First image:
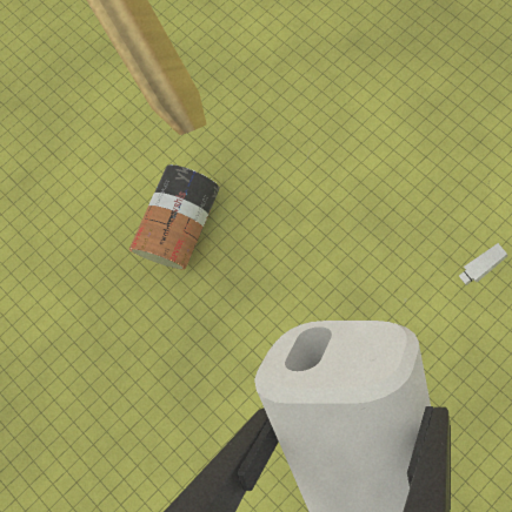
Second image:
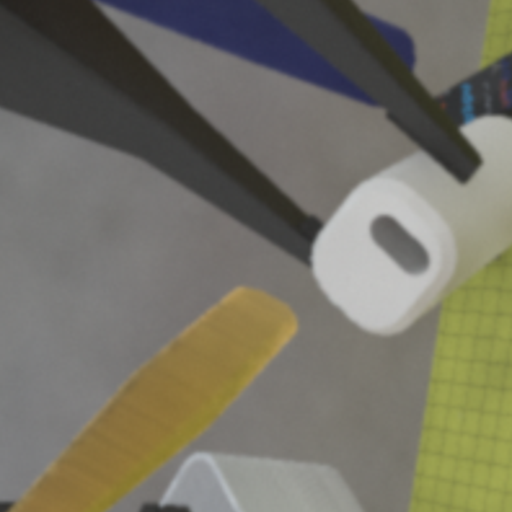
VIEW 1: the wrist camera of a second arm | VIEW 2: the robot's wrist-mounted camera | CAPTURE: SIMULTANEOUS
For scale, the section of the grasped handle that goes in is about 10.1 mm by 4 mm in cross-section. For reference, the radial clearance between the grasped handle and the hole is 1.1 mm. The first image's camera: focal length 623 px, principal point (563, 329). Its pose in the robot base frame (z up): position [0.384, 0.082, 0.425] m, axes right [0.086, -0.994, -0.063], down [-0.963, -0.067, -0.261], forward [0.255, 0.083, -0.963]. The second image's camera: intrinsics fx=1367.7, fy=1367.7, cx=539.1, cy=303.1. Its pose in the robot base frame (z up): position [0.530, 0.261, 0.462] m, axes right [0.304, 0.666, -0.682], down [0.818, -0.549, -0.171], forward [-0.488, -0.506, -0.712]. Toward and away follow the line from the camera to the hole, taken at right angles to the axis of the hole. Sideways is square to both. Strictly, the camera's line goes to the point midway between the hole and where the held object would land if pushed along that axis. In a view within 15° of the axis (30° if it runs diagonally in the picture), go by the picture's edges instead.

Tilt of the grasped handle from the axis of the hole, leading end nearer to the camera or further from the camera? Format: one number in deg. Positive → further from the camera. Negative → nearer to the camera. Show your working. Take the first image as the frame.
If it were straight, the grasped handle would be seen about 72° from end-on
It's seen about 88° from end-on
Its rear end leans 88 - 72 = 16° further from the camera, so its leading end points nearer to the camera
=> -16
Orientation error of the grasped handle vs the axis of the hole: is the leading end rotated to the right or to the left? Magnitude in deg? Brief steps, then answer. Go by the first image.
Leading end at (193, 129)
10 mm back along its center line: (149, 53)
If it were straight, that would be at (164, 52)
The difference has a component of 15.2 px to the left
At about 8.84 px/mm, that's 15.2 / 8.84 = 1.7 mm
Its rear end leans asin(1.7 / 10) = 10° that way, so its leading end points to the right
=> 10° right
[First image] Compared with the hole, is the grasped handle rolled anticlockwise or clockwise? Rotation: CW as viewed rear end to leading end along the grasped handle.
anticlockwise
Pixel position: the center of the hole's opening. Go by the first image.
(309, 348)
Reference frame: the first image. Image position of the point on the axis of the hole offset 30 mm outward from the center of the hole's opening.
(257, 196)
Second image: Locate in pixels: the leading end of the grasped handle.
(271, 305)
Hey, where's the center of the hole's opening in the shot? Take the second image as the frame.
(399, 245)
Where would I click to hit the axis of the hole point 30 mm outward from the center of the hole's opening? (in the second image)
(305, 308)
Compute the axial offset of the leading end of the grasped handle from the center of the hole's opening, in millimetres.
41.0
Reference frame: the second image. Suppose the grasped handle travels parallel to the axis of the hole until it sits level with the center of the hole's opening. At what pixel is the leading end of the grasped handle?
(406, 218)
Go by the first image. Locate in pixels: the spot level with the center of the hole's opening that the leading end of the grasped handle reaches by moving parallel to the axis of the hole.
(279, 355)
